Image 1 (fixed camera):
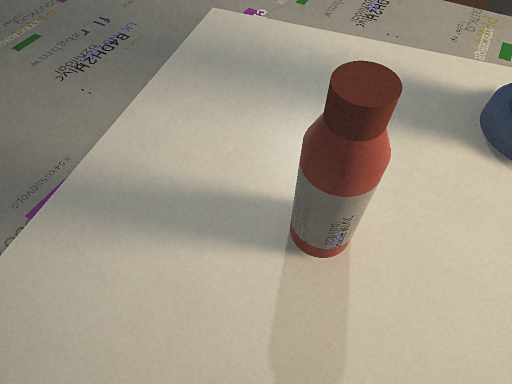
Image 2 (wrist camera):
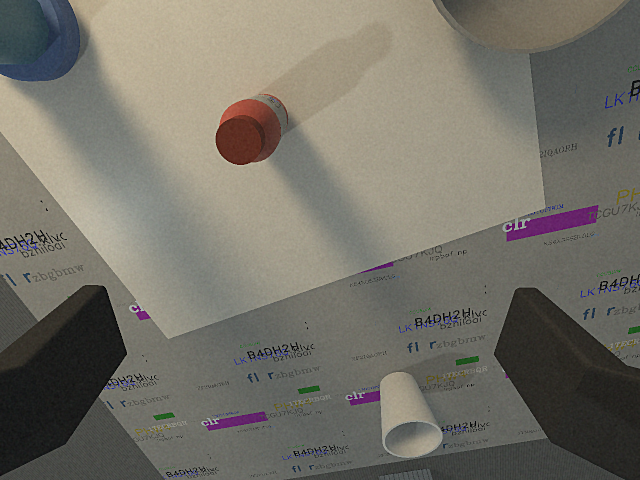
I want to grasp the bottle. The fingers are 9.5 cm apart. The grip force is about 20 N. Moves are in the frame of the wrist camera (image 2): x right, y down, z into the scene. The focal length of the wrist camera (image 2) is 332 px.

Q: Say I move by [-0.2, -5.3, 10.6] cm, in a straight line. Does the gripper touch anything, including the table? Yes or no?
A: No

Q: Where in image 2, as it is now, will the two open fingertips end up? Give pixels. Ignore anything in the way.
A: [229, 182] and [397, 184]

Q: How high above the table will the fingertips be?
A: 15.4 cm
